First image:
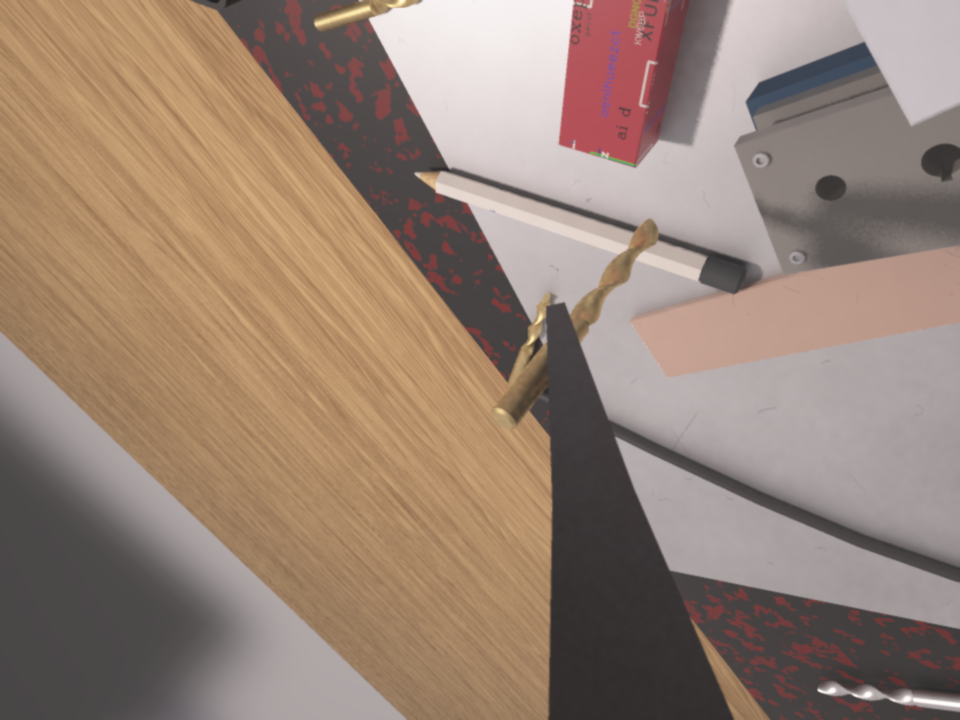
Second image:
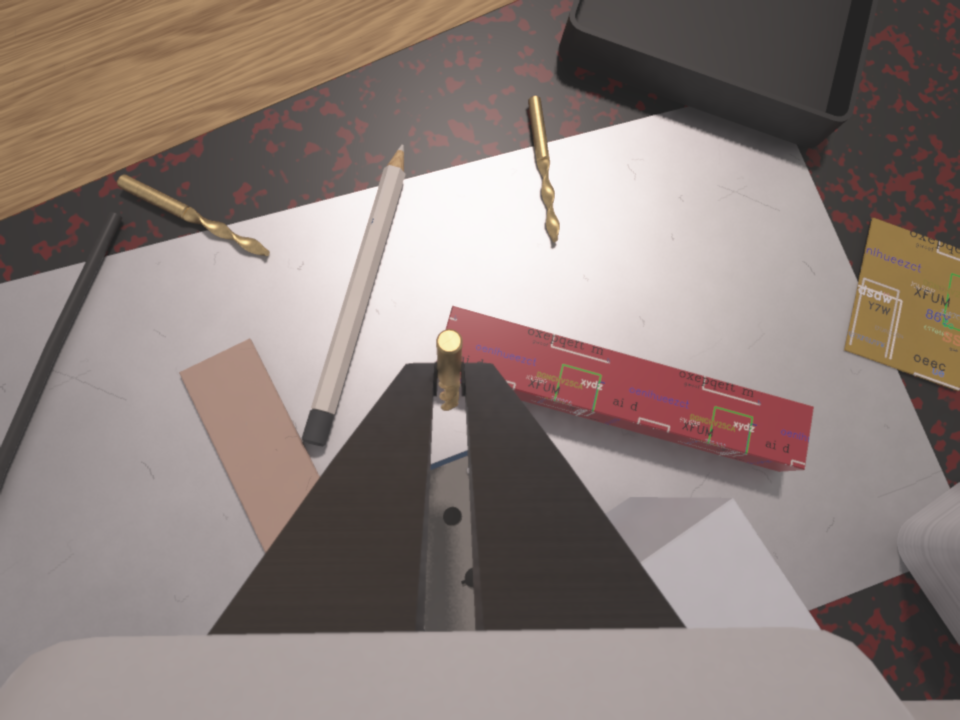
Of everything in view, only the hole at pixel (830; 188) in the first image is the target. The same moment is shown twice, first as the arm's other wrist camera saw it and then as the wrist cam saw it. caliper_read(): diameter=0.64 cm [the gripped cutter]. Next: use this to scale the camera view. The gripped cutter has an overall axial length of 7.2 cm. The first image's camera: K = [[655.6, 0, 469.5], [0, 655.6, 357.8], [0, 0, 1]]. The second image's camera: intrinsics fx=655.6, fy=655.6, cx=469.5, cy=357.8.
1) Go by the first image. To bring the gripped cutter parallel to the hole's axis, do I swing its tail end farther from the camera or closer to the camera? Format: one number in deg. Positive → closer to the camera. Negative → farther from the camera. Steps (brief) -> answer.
Leading end at [652, 228]
50 mm back along its center line: [556, 351]
If it were straight, that would be at [569, 346]
The difference has a component of 12.3 px farther from the camera
At about 2.95 px/mm, that's 12.3 / 2.95 = 4.2 mm
Its tail end leans asin(4.2 / 50) = 5° that way, so its leading end points closer to the camera
=> 5
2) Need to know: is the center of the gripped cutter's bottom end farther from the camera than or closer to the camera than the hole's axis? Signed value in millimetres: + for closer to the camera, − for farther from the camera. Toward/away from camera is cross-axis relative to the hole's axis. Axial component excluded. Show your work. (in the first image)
Leading end at [652, 228], hole at [830, 188]
Gap along the axis ≈ 21.9 mm
Pushed straight in, it lands at [681, 188]
Its miss has a component of 61.9 px farther from the camera
Scale that way ≈ 3.5 px/mm
Offset = 61.9 / 3.5 = 17.7 mm
=> -17.7
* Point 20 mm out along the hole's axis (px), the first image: [812, 229]
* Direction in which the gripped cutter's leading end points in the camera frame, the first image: [0.58, -0.66, 0.49]
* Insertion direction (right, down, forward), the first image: [0.53, -0.63, 0.57]
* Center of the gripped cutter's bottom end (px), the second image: [449, 405]
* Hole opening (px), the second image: [452, 516]
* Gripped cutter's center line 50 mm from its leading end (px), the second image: [449, 366]
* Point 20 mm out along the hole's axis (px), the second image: [456, 518]
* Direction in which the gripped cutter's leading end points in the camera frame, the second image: [-0.03, 0.28, 0.96]
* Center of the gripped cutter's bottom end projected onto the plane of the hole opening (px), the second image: [446, 413]
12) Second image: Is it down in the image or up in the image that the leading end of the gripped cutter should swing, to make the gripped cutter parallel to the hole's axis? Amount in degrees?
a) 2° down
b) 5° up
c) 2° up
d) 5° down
b
